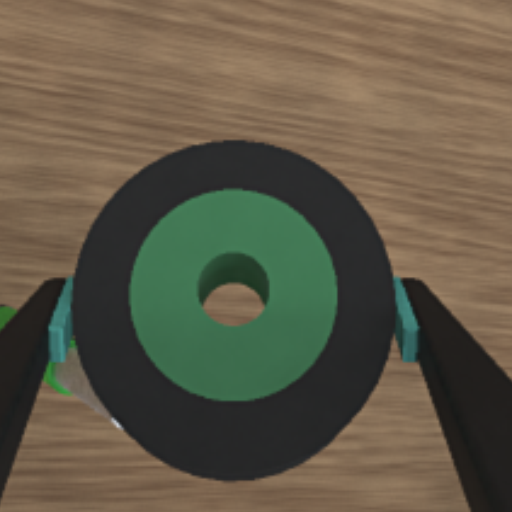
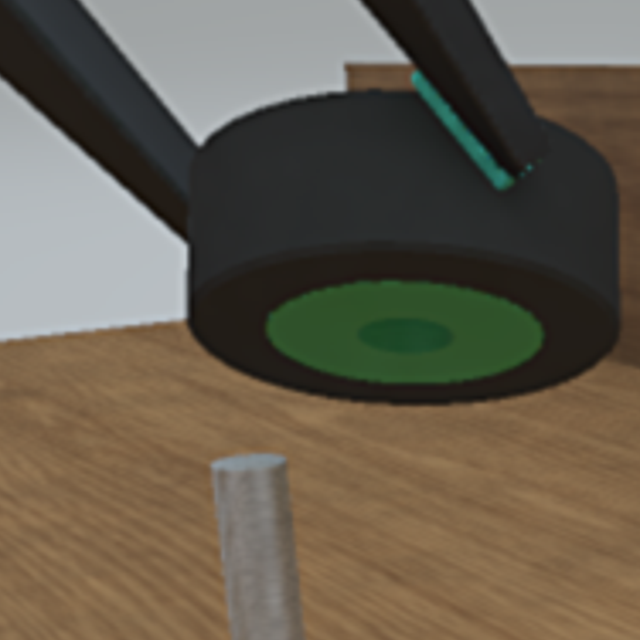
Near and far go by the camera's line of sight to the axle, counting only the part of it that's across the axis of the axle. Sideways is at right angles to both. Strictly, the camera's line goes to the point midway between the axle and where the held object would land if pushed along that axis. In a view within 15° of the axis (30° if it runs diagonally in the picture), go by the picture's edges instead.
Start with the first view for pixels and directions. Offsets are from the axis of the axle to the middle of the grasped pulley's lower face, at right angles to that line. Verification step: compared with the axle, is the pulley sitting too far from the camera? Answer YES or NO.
YES
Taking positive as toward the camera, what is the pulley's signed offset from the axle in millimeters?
-6.6 mm
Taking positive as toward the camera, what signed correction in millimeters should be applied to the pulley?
+6.6 mm
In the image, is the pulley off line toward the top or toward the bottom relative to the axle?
Toward the top
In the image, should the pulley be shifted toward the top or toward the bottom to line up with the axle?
Toward the bottom
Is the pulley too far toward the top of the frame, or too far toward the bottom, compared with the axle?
Too far toward the top
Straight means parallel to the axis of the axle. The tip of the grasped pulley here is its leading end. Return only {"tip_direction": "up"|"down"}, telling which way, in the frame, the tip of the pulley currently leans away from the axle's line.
{"tip_direction": "down"}
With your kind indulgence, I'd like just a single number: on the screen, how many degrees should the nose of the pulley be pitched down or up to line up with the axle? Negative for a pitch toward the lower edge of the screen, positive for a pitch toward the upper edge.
+9°
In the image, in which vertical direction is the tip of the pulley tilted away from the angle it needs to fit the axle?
Down
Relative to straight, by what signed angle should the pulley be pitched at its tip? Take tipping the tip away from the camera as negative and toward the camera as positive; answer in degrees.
+29°
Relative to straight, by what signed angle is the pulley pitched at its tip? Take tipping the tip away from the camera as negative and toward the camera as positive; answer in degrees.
-29°
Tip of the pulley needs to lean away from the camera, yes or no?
No
